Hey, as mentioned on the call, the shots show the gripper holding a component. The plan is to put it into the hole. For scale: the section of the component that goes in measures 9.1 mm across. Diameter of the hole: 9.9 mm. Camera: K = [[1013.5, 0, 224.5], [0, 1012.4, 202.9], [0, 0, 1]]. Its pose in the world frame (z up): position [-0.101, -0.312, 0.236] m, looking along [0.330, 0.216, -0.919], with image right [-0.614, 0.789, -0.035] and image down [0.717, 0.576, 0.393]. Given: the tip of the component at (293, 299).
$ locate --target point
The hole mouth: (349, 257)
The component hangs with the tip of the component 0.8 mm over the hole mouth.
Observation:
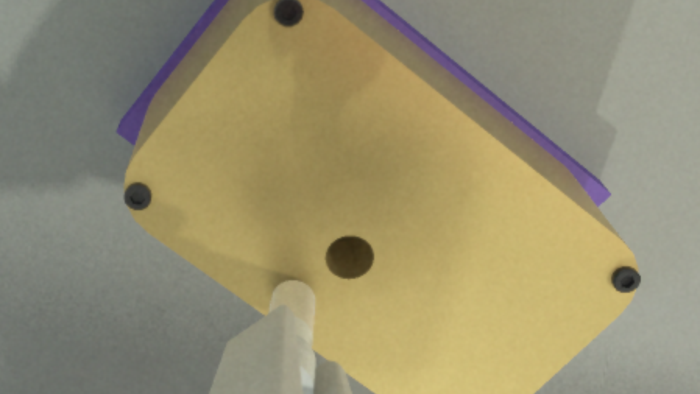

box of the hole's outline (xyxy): [325, 235, 374, 279]
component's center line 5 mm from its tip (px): (292, 308)
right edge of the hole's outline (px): (374, 254)
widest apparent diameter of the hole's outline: 49 px
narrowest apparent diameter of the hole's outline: 43 px
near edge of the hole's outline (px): (347, 235)
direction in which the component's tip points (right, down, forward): [0.12, -0.27, 0.95]
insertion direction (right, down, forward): [0.03, -0.39, 0.92]
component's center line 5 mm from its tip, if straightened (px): (294, 311)
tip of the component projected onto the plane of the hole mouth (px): (293, 297)

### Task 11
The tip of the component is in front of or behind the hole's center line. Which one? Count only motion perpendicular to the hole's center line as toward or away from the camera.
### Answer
behind

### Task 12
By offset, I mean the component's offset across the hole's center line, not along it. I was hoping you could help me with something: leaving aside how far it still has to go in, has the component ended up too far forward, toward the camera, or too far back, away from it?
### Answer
back

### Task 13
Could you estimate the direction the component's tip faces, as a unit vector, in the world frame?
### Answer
[0.05, 0.14, -0.99]

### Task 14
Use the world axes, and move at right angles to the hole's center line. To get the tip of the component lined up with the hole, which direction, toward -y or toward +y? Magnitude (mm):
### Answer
3.0 mm +y

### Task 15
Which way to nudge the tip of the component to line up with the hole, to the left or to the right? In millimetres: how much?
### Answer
12.3 mm right

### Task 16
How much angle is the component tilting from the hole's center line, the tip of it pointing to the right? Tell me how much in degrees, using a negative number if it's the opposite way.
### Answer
4

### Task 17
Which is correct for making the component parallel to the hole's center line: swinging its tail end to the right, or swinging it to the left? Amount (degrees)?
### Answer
4° right

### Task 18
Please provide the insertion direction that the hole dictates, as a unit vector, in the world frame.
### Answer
[0.00, 0.00, -1.00]
